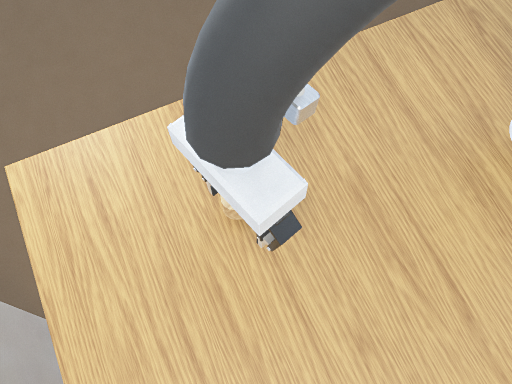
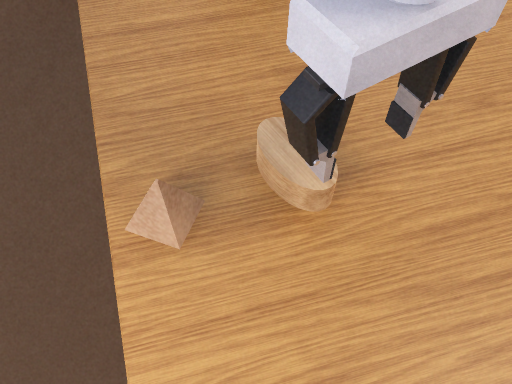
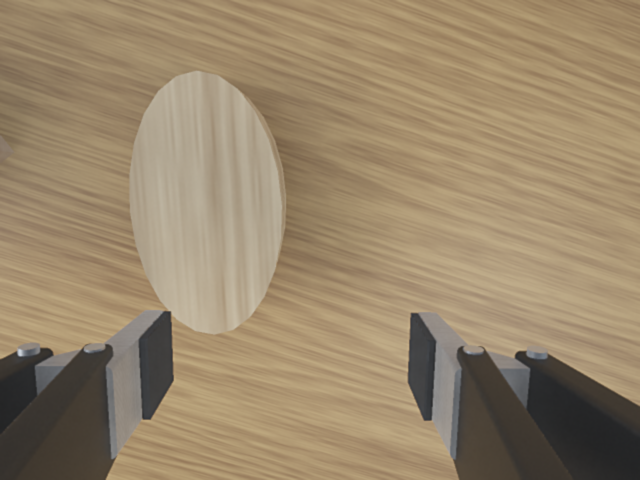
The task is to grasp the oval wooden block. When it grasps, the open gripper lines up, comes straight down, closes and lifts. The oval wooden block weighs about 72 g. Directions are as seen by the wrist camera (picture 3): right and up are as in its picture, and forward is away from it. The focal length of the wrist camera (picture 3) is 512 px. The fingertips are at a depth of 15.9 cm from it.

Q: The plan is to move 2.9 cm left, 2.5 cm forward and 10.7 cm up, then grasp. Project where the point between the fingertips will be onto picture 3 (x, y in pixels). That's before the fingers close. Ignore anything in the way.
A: [213, 33]

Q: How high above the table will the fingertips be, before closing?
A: 1.4 cm

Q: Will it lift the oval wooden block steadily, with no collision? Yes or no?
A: No

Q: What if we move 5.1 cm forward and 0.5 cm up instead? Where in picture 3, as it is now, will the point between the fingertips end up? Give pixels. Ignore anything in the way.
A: [298, 308]

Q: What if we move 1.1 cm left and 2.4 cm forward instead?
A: [264, 332]
